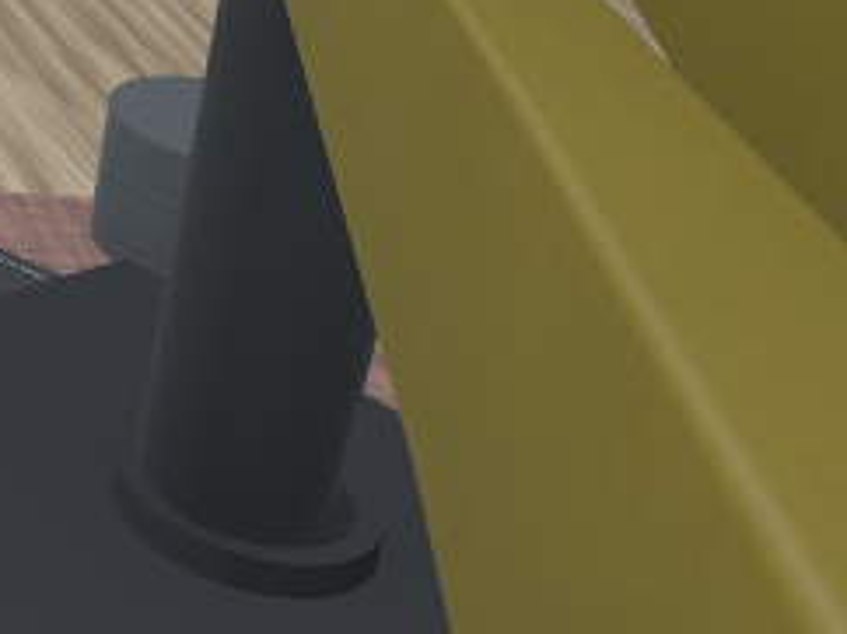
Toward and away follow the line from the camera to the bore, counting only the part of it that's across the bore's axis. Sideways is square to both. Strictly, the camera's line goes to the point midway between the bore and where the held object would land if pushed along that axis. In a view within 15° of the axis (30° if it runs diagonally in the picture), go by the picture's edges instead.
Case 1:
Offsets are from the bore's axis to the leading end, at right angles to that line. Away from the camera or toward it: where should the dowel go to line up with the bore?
Away from it

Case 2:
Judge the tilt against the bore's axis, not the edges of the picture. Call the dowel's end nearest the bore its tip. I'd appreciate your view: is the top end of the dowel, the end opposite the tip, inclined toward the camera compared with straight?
Yes

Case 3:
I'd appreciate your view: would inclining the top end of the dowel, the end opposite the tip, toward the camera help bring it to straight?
No

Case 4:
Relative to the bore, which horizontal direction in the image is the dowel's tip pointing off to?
Left

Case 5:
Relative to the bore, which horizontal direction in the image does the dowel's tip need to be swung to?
Right

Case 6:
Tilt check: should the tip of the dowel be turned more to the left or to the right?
right

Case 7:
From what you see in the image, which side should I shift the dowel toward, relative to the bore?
The right
